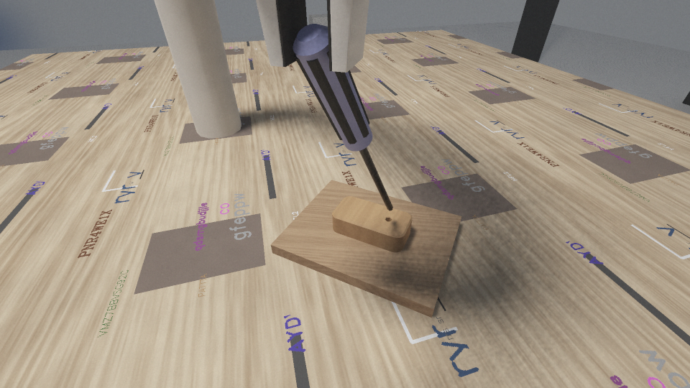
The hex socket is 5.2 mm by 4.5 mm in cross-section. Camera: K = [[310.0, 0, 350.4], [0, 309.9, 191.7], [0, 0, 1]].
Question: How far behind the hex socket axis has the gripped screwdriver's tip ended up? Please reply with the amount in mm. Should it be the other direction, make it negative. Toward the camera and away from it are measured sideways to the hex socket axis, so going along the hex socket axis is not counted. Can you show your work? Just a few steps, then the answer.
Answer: Bottom at (390, 208), hex socket at (388, 219)
Gap along the axis ≈ 14.3 mm
Pushed straight in, it lands at (388, 223)
Its miss has a component of 3.9 px toward the viewer
Scale that way ≈ 0.88 px/mm
Offset = 3.9 / 0.88 = 4.4 mm
So: -4.4
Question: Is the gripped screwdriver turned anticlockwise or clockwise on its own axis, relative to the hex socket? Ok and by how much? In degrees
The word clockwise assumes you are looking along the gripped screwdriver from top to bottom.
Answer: Unclear from this view: somewhere between 15° clockwise and 47° anticlockwise. A closer look or another angle would help.
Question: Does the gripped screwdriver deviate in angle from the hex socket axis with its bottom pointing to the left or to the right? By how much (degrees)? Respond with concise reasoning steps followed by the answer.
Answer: Bottom at (390, 208)
50 mm back along its center line: (374, 173)
If it were straight, that would be at (396, 147)
The difference has a component of 18.9 px to the left
At about 1.65 px/mm, that's 18.9 / 1.65 = 11.5 mm
Its top leans asin(11.5 / 50) = 13° that way, so its bottom points to the right
So: 13° right
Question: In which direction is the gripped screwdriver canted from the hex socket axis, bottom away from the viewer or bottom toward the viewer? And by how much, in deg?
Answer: 27° away
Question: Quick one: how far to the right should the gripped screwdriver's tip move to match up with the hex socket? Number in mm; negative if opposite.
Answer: -0.5
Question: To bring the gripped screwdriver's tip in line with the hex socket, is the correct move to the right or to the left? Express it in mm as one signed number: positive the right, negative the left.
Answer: -0.5
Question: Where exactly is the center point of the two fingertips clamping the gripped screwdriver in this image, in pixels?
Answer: (318, 61)
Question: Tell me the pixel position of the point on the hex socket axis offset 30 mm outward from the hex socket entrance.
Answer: (391, 187)
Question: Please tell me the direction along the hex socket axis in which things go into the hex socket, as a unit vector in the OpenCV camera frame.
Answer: [0.00, 0.80, 0.60]
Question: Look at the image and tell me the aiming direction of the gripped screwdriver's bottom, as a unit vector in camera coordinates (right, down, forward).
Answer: [0.30, 0.45, 0.84]
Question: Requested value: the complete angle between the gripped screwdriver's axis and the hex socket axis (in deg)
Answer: 30
